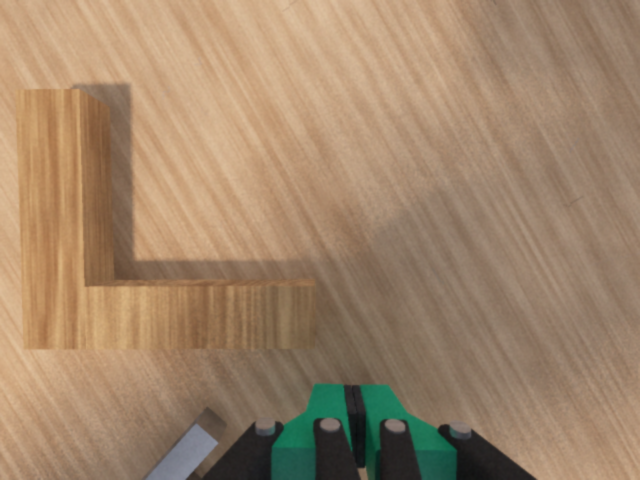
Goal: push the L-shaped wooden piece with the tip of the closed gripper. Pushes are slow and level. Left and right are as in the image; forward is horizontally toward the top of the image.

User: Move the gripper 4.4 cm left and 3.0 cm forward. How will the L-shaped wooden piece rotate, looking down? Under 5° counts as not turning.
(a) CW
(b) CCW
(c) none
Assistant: b

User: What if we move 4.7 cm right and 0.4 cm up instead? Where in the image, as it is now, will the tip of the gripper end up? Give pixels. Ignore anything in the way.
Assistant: (507, 416)

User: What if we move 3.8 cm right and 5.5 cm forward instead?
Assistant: (474, 234)
